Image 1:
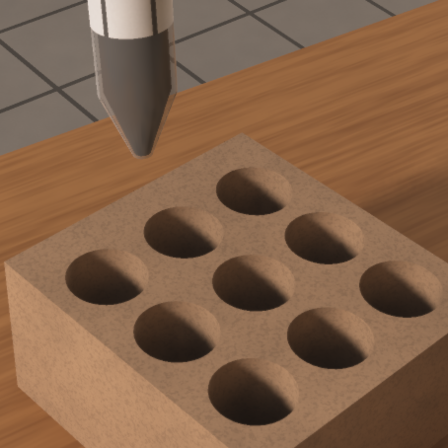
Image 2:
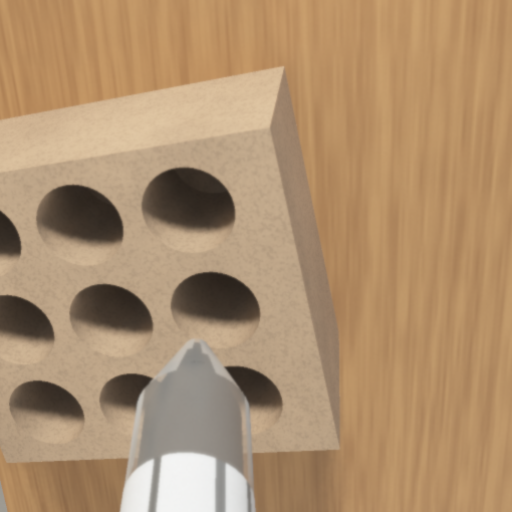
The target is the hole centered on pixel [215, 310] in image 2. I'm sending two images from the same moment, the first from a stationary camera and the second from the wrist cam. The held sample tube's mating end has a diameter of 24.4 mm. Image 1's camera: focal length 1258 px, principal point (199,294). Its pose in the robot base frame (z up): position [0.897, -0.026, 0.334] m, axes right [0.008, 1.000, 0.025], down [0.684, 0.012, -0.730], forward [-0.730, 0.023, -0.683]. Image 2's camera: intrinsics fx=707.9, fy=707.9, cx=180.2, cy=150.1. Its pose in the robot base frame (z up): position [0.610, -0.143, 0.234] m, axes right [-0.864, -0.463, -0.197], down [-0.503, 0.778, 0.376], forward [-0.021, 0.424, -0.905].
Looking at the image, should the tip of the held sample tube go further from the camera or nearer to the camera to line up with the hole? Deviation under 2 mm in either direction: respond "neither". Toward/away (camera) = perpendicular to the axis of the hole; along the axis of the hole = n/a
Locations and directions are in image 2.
further
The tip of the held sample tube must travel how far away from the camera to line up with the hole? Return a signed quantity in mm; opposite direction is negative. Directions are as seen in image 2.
14.6
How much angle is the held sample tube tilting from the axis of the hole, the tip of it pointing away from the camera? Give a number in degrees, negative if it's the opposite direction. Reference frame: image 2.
2
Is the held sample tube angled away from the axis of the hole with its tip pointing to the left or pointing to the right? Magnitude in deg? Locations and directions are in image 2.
8 deg left
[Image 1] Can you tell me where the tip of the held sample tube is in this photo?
(142,154)
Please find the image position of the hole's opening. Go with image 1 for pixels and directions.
(183,231)
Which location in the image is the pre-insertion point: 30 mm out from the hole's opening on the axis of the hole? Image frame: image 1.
(185,160)
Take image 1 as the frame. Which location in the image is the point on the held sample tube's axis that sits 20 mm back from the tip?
(138,96)
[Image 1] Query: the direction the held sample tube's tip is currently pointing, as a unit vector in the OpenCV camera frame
[0.05, 0.81, 0.59]
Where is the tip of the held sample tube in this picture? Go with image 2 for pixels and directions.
(196,348)
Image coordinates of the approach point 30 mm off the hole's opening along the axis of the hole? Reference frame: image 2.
(197,378)
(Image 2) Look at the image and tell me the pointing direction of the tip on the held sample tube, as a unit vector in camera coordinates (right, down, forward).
[0.05, -0.38, 0.92]
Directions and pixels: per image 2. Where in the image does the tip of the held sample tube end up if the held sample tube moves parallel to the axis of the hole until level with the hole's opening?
(219,268)
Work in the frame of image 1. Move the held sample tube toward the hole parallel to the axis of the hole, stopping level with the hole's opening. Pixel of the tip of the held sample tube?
(143,243)
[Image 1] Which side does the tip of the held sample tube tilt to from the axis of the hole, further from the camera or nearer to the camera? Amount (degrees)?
7 deg nearer
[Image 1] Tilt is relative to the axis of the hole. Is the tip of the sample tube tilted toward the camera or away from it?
toward
